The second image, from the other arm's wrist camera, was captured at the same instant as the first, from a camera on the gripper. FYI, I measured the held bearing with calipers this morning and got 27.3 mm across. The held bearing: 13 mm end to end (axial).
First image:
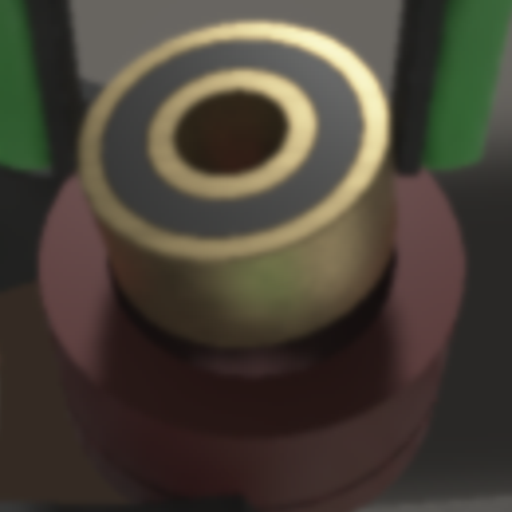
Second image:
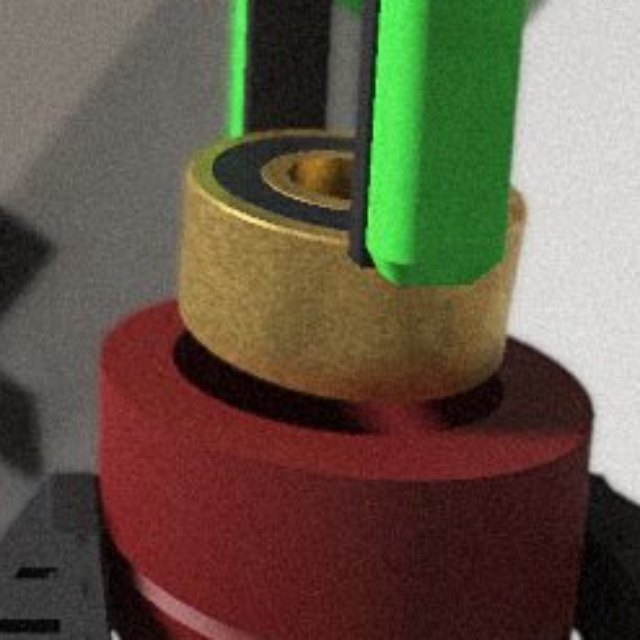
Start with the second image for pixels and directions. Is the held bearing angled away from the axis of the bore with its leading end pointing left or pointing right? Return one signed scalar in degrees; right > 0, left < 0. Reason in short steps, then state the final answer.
Leading end at [333, 314]
10 mm back along its center line: [346, 210]
If it were straight, that would be at [340, 205]
The difference has a component of 6.9 px right
At about 12.19 px/mm, that's 6.9 / 12.19 = 0.6 mm
Its back end leans asin(0.6 / 10) = 3° that way, so its leading end points left
So: -3
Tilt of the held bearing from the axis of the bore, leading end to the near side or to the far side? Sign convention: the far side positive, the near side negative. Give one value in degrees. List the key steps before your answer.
Leading end at [333, 314]
10 mm back along its center line: [346, 210]
If it were straight, that would be at [340, 205]
The difference has a component of 3.7 px to the near side
At about 2.68 px/mm, that's 3.7 / 2.68 = 1.4 mm
Its back end leans asin(1.4 / 10) = 8° that way, so its leading end points to the far side
So: 8
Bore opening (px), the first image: [252, 250]
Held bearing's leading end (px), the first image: [252, 222]
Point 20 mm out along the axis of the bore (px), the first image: [254, 108]
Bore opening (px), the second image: [330, 362]
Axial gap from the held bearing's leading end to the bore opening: 4.5 mm
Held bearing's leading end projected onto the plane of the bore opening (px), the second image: [331, 362]
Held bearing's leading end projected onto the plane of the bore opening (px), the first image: [251, 251]
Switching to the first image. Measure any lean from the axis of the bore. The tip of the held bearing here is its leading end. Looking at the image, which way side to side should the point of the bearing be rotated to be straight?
Left
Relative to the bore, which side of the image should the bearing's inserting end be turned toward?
Left
